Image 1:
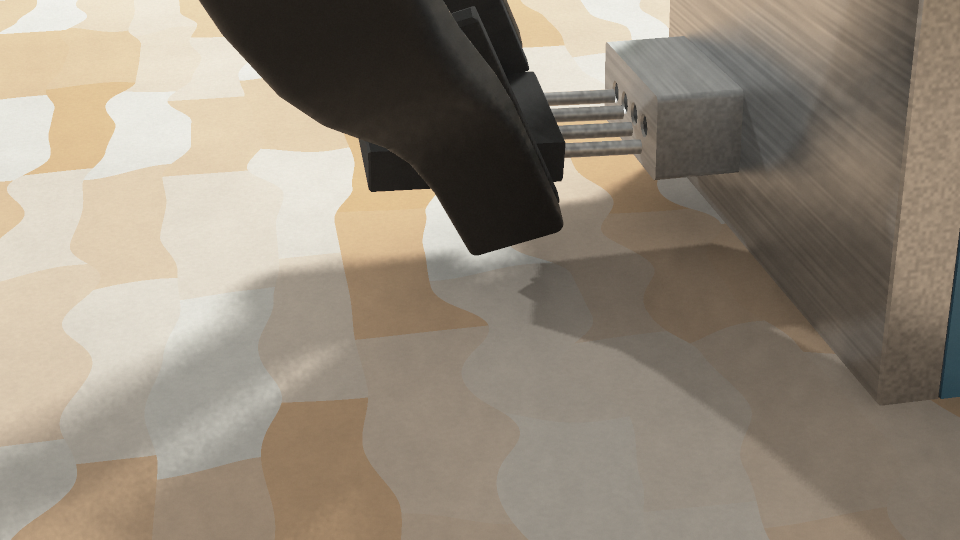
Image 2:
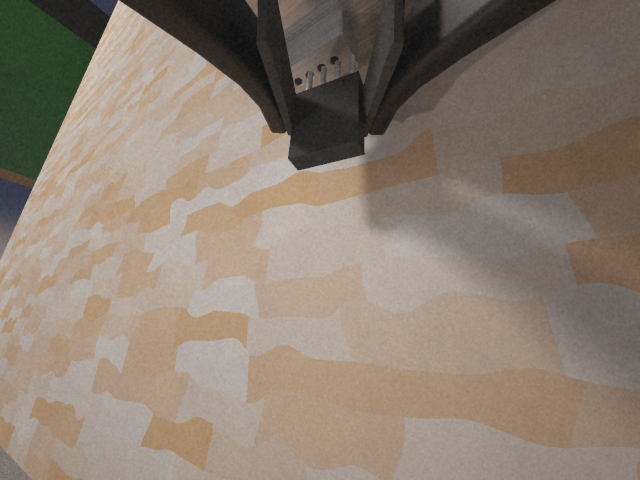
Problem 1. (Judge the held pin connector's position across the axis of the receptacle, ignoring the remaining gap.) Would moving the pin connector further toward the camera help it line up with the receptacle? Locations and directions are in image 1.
No

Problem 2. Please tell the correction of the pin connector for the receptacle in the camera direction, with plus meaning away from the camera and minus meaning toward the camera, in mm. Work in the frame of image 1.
+6.4 mm

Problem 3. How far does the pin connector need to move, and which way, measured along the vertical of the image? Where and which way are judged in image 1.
1.7 mm toward the top

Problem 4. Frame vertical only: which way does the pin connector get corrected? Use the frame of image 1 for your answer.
Toward the top

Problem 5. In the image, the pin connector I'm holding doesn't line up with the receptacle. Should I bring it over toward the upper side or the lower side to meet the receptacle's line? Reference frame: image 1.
upper

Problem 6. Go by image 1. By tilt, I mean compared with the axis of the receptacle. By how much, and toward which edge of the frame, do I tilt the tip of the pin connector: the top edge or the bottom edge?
2° toward the top edge

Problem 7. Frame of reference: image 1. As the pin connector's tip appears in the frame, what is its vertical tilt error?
Tip tilted down

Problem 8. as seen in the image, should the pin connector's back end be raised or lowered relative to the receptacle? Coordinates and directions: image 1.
it should be lowered.
